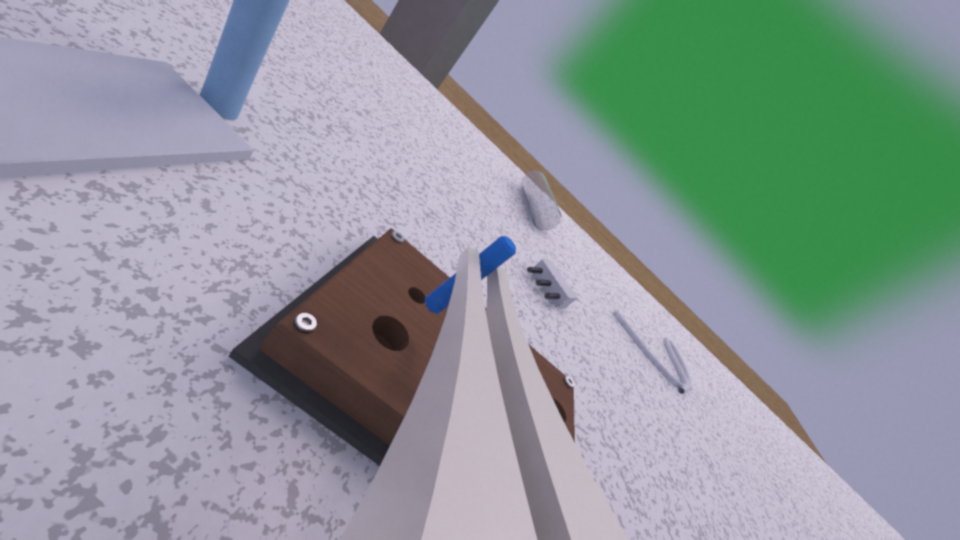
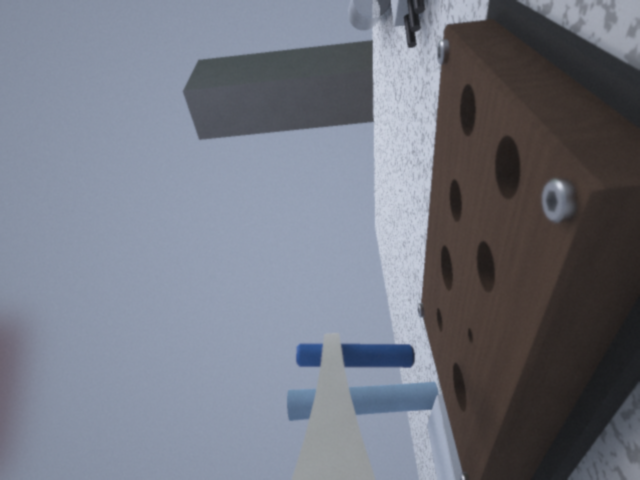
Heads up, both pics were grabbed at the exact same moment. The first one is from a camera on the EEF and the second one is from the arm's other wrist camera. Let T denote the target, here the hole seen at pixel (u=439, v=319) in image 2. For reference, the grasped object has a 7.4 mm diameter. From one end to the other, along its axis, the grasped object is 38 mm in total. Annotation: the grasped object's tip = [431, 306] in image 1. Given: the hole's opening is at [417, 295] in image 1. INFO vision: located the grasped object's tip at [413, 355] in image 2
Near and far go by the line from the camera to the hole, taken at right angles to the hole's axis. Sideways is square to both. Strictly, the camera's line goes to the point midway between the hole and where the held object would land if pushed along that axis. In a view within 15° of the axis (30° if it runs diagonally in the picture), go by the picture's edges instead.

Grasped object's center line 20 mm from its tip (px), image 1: [470, 274]
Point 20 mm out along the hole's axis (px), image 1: [446, 264]
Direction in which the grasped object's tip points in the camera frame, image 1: [-0.71, 0.56, 0.42]
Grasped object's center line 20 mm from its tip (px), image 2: [351, 355]
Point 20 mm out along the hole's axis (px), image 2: [384, 324]
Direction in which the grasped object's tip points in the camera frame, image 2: [1.00, 0.01, 0.00]
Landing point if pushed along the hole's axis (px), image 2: [453, 353]
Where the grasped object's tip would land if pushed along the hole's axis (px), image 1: [411, 326]

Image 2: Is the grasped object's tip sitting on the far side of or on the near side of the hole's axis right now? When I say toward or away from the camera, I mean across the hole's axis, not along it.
Near side

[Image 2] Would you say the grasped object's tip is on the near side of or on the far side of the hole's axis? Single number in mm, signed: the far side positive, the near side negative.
-13.9

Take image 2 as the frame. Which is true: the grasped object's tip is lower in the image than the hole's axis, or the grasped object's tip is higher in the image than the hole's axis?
Lower

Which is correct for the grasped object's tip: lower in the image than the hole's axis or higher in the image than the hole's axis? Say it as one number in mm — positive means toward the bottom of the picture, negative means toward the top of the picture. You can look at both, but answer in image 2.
11.3

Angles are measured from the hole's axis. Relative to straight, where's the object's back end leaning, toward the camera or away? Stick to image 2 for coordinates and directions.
It's leaning toward the camera.

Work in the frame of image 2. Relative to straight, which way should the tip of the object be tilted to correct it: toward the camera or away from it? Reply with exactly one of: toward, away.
toward

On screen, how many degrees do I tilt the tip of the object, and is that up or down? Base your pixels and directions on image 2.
5°, up

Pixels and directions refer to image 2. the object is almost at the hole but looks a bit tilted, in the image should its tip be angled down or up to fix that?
its tip should be angled up.
